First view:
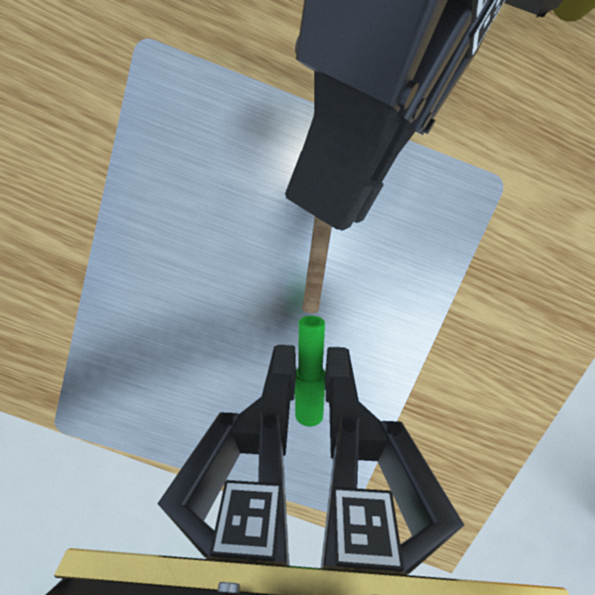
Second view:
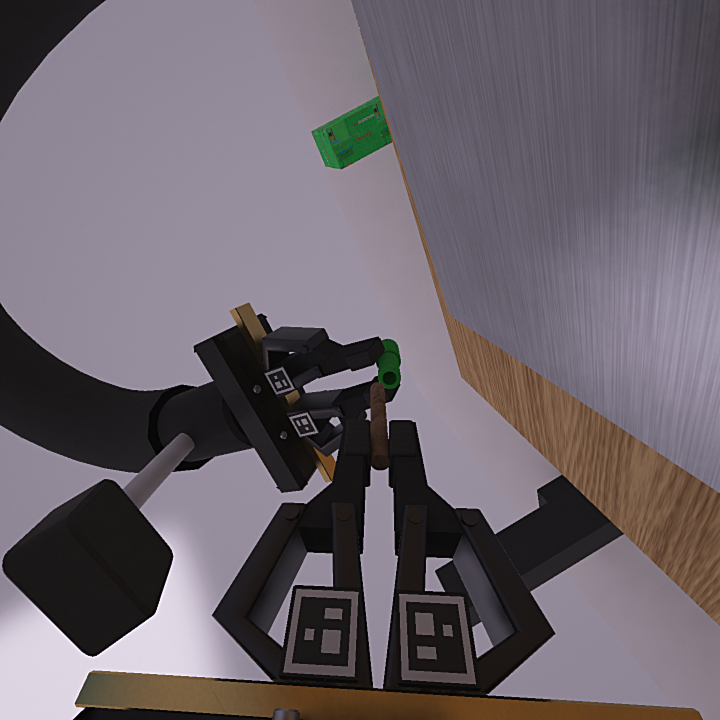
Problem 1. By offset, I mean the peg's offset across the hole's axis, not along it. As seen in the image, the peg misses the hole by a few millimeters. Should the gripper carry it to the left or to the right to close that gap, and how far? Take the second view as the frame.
To the right, 6.1 mm
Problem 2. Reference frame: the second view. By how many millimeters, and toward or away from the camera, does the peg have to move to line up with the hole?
1.7 mm toward the camera.
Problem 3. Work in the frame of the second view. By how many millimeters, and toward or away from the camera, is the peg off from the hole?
1.7 mm away from the camera.
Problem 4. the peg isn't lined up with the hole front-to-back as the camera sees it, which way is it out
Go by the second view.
back, away from the camera
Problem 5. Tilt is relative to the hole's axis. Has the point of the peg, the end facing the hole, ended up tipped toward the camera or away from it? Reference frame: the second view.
Toward the camera
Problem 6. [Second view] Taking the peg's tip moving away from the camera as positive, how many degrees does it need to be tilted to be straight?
6°
